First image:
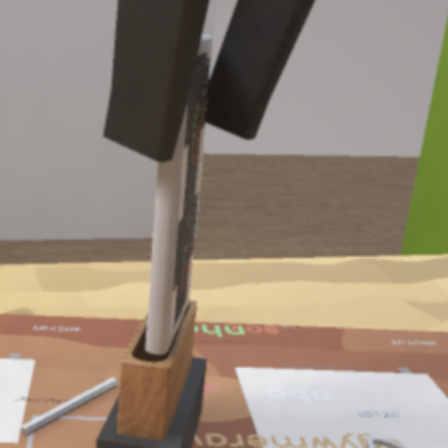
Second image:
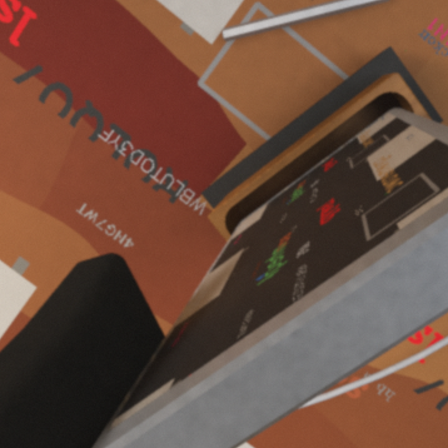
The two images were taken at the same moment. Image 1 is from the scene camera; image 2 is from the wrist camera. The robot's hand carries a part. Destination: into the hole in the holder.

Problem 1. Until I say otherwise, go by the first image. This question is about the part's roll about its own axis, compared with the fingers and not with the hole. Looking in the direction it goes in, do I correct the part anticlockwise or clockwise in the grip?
clockwise
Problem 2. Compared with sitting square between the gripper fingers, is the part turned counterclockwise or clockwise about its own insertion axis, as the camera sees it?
Counterclockwise
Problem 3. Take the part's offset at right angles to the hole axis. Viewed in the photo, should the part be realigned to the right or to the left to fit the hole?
Left
